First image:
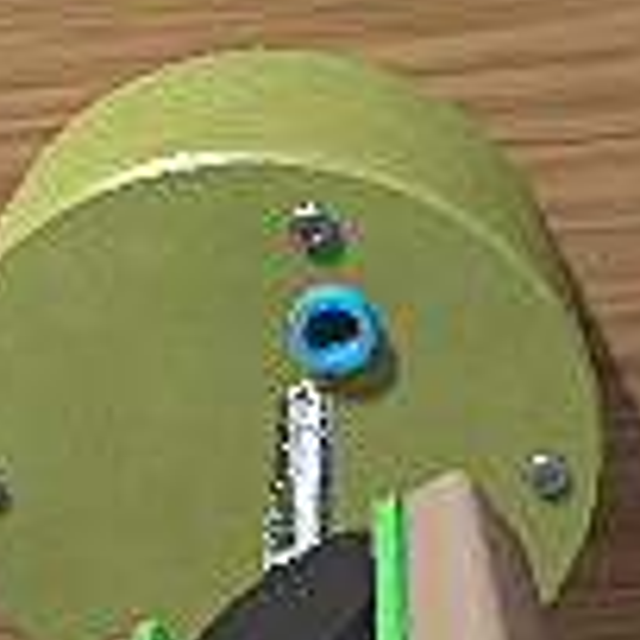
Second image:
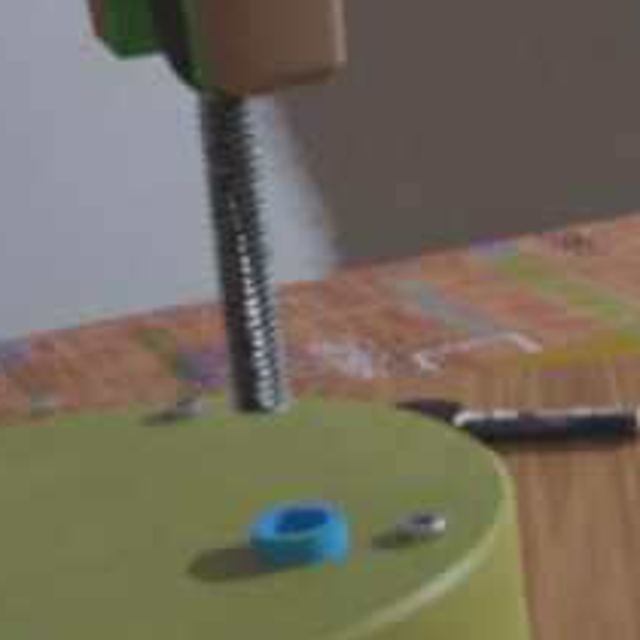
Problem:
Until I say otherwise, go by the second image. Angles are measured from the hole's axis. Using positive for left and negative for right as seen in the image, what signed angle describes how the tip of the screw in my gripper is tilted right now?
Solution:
2.3°
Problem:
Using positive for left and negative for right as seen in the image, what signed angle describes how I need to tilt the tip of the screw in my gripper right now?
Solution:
-2.3°
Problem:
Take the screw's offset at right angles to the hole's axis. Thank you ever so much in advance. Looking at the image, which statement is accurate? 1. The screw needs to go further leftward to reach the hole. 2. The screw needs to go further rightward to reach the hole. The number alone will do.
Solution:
2
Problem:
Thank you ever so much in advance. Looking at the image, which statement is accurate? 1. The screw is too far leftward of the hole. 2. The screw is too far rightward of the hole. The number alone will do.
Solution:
1
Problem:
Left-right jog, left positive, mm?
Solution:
-1.8 mm
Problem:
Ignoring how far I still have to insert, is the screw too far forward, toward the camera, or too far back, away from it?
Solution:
It's too far back.
